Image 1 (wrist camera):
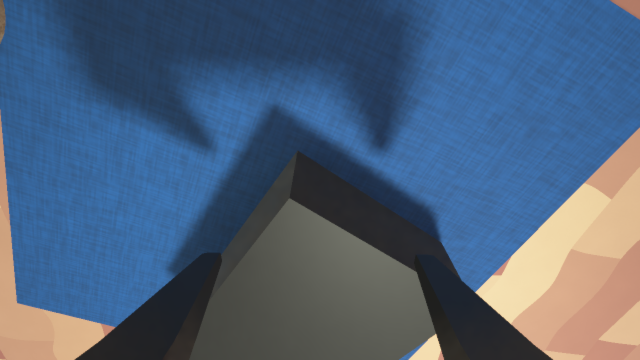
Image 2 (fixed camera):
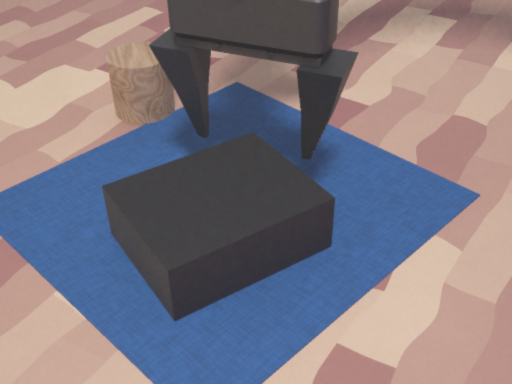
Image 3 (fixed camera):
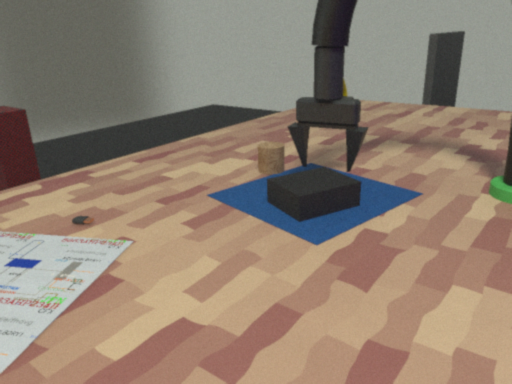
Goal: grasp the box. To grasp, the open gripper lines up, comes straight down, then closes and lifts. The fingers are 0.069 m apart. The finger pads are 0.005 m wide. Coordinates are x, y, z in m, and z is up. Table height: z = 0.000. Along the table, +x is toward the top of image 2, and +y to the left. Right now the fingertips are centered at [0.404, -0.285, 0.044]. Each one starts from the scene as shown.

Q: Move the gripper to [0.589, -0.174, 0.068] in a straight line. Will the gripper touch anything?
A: No.

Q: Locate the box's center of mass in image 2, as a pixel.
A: [218, 216]

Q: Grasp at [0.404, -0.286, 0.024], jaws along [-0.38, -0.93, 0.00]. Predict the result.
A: It slips out as the fingers close.
